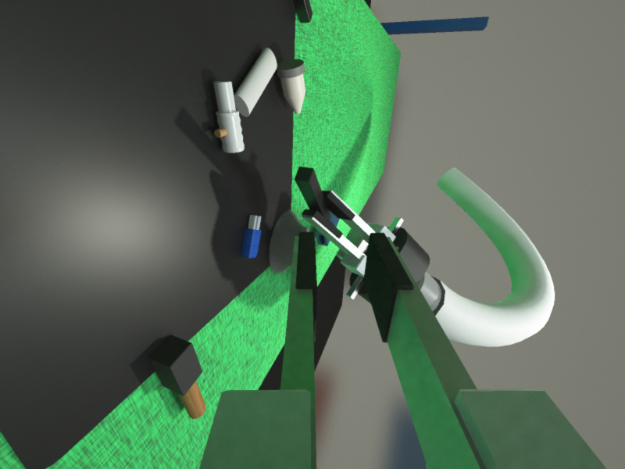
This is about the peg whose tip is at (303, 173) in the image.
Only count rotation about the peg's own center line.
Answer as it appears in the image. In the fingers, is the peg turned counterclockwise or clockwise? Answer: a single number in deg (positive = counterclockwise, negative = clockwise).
+18.9
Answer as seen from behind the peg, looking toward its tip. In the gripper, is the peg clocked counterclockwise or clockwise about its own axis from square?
clockwise
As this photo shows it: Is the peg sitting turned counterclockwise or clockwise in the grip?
counterclockwise
